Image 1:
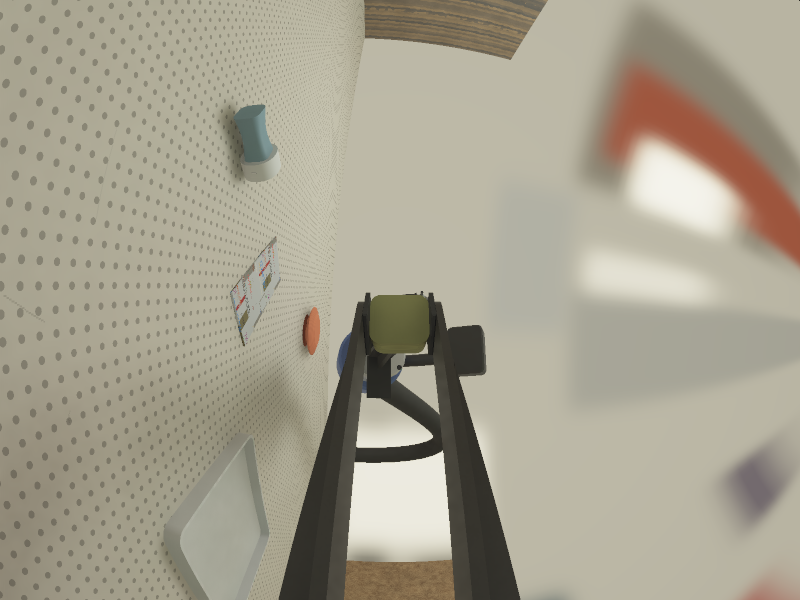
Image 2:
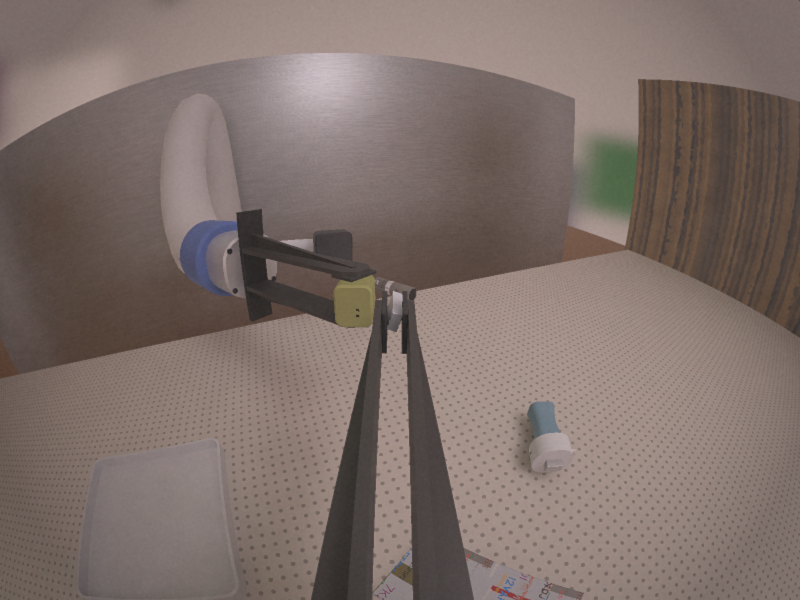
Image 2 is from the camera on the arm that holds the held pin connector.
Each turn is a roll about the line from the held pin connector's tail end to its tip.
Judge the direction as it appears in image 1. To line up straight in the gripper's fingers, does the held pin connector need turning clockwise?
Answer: Yes

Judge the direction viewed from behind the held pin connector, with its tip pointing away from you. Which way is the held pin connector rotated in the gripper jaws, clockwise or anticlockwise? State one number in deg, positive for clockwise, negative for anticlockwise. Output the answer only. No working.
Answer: 19

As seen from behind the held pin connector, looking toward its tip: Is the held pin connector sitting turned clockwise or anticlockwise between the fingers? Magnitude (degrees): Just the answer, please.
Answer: Clockwise, 19 degrees
